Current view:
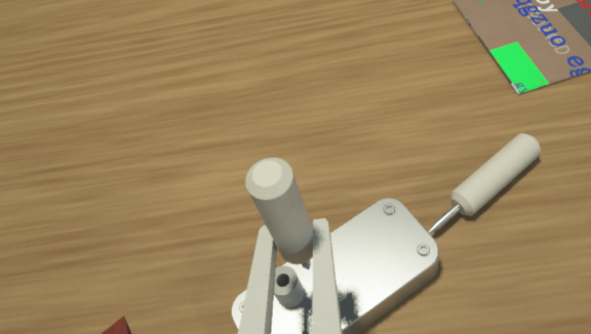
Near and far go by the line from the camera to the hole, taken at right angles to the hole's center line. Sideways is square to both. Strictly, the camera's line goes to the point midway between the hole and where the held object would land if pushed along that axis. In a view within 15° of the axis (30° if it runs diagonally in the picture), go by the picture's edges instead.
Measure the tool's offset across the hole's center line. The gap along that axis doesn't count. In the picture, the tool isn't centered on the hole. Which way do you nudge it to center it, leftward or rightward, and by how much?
Leftward, 8 mm
